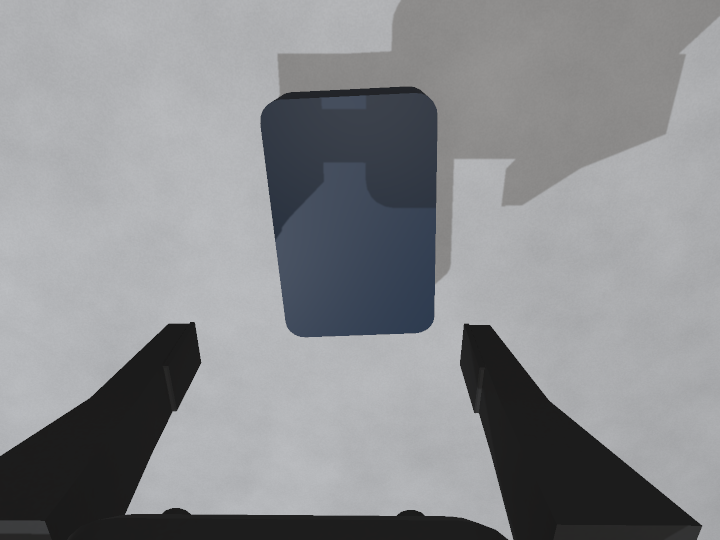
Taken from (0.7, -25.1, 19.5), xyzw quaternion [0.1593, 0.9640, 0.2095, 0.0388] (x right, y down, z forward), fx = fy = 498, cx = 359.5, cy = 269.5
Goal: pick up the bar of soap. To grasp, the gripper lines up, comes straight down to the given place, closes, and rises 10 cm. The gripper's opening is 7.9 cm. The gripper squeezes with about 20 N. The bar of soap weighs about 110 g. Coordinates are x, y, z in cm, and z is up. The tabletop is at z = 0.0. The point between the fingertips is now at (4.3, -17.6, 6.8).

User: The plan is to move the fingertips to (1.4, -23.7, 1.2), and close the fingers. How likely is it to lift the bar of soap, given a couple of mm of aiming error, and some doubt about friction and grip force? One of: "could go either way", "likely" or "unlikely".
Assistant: could go either way

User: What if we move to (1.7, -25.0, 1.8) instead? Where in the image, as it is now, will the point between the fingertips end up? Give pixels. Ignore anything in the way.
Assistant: (337, 55)

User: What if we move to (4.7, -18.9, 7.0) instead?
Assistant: (301, 314)
